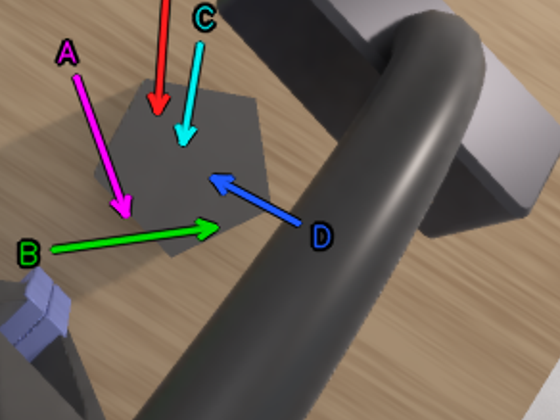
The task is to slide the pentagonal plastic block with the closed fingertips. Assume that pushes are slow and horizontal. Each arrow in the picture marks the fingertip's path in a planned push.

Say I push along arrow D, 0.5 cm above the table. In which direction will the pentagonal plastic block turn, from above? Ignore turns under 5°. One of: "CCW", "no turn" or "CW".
no turn
